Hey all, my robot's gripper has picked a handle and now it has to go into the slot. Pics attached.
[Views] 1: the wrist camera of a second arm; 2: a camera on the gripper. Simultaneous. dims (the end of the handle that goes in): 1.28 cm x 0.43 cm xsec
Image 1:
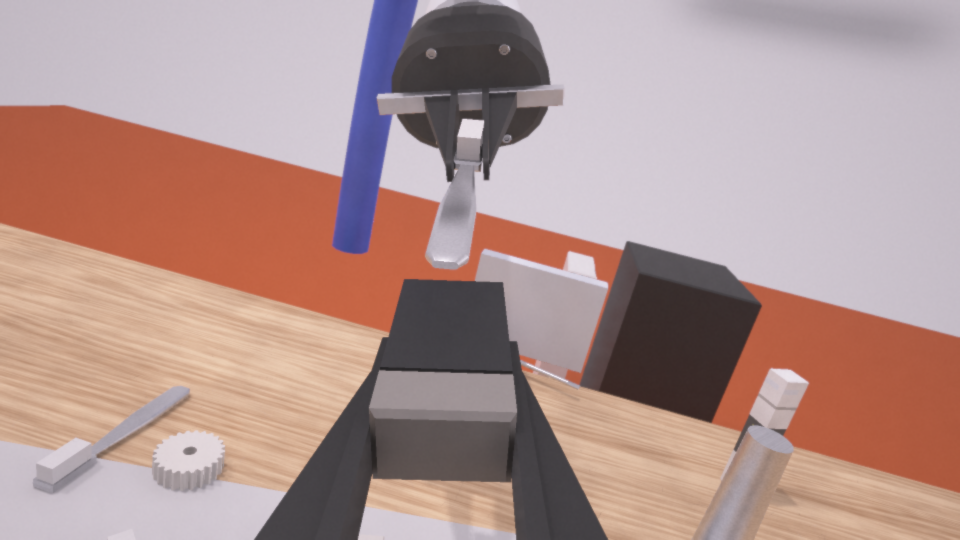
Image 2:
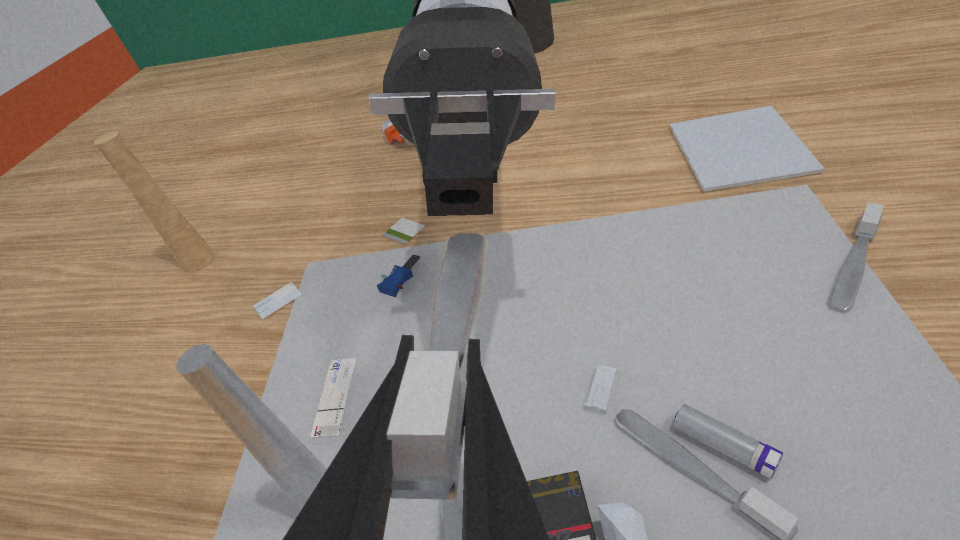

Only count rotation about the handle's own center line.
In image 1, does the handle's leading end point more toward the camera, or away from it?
Toward
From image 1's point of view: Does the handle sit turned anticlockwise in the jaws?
No
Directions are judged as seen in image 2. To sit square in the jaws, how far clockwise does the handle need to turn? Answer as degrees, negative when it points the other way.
7
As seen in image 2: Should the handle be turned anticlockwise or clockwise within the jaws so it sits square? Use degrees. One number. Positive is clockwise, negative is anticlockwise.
7
